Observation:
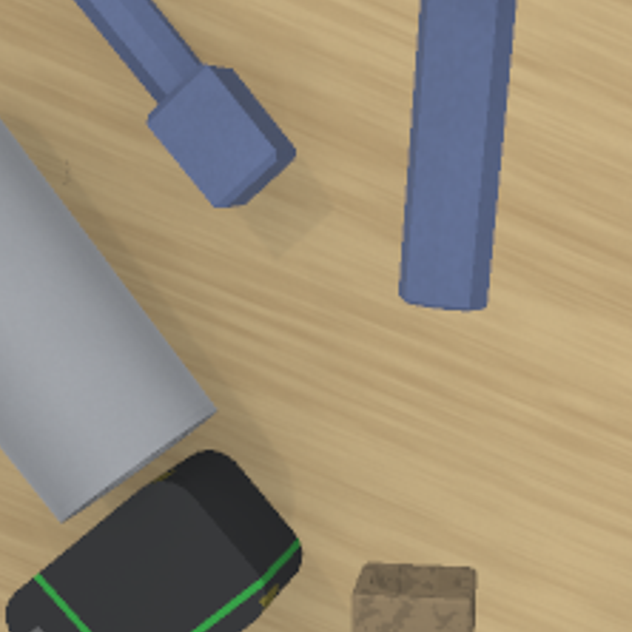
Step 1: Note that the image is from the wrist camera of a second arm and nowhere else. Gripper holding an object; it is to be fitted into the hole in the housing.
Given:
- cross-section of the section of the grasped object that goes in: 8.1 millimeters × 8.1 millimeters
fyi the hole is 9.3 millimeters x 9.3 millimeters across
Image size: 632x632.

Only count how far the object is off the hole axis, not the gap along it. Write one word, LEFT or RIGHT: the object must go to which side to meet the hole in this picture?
LEFT
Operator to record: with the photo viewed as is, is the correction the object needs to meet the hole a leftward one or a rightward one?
Leftward
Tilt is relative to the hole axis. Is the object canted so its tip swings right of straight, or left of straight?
Left
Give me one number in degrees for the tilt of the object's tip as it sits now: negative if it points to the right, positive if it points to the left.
+3°
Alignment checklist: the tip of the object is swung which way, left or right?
left
